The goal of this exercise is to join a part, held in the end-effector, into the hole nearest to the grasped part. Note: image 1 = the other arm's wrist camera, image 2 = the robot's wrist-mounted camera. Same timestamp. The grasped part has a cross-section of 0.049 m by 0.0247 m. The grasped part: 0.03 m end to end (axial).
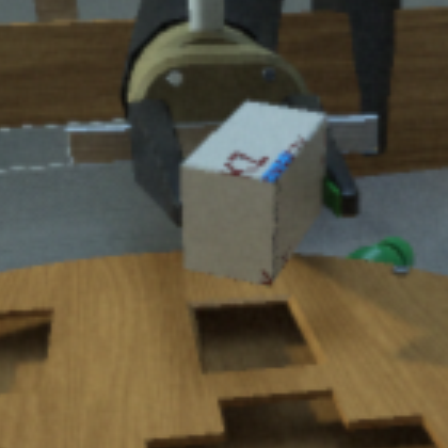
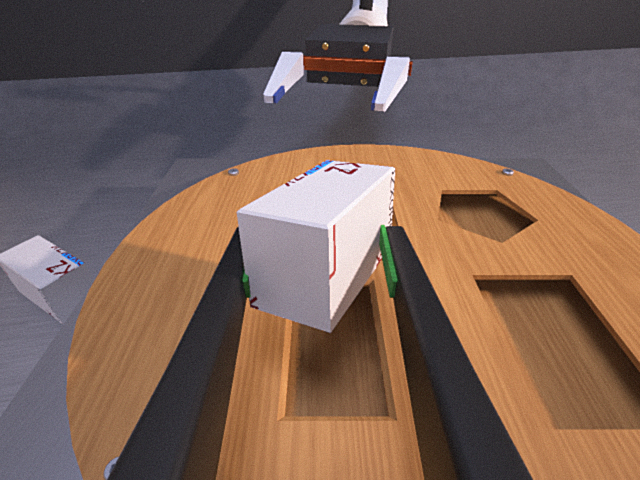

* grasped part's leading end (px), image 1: [256, 240]
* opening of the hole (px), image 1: [251, 330]
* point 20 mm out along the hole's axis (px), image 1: [249, 265]
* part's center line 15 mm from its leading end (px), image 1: [257, 190]
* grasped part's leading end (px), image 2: [328, 275]
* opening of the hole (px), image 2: [334, 337]
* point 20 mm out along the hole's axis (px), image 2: [335, 298]
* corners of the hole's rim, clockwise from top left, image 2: [294, 282], [369, 282], [389, 414], [284, 414]
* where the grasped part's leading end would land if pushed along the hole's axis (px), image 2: [327, 331]
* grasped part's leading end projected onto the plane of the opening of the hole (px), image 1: [260, 332]
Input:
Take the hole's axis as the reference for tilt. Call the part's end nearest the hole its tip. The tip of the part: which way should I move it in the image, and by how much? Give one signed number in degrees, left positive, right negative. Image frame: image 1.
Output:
-3°
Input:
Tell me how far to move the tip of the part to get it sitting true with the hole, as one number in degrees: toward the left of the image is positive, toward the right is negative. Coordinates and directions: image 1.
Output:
-3°
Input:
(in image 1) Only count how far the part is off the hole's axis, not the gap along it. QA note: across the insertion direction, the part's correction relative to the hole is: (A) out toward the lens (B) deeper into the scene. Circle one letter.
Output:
B
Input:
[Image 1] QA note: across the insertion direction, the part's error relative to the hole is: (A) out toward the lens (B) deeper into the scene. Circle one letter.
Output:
A
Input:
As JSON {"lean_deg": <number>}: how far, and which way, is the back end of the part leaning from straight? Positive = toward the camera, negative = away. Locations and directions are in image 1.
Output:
{"lean_deg": 11}
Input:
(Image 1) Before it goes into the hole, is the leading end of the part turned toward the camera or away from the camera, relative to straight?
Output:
away
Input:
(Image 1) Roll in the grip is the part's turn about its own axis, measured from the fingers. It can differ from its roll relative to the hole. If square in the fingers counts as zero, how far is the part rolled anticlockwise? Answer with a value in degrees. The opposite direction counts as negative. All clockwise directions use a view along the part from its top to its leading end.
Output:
-27
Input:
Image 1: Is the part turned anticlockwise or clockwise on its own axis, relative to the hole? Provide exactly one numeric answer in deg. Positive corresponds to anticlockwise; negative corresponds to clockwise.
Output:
-27
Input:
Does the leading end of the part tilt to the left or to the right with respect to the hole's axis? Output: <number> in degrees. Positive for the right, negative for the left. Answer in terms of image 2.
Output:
2
